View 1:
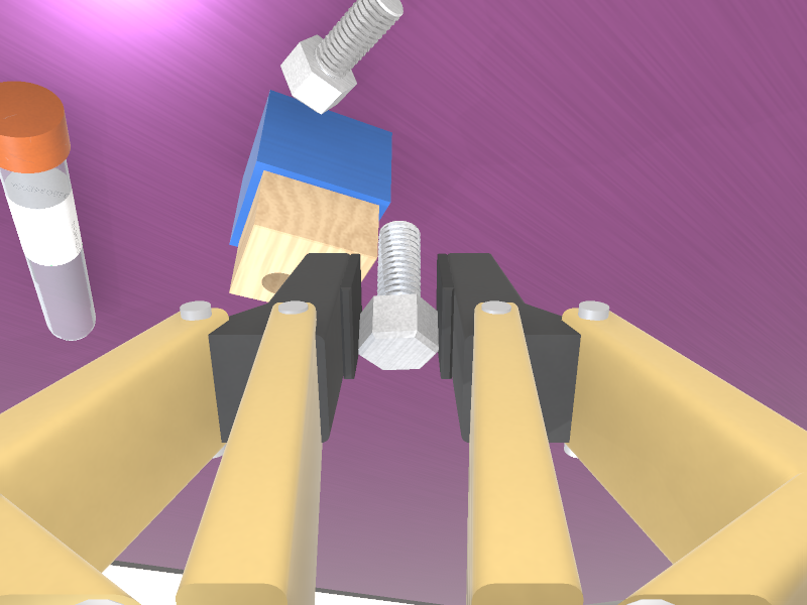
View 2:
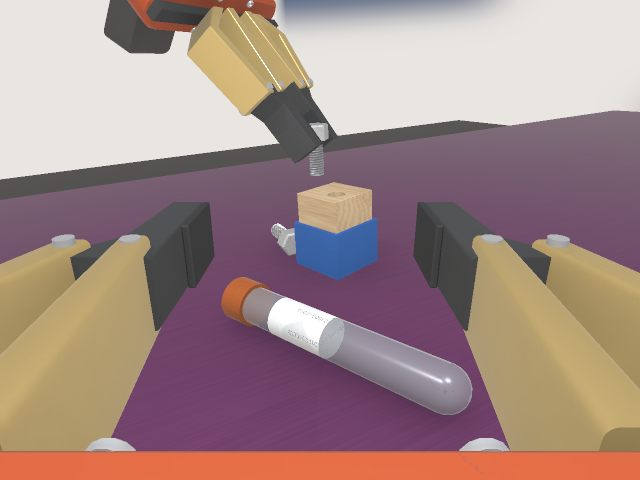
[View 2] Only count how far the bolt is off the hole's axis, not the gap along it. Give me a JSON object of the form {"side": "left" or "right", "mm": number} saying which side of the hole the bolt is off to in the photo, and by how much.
{"side": "left", "mm": 11.6}
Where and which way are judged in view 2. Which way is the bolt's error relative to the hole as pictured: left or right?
Left
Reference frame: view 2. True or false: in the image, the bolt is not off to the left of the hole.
False
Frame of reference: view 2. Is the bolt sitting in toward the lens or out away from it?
out
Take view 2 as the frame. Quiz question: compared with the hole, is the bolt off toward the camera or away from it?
Away from it
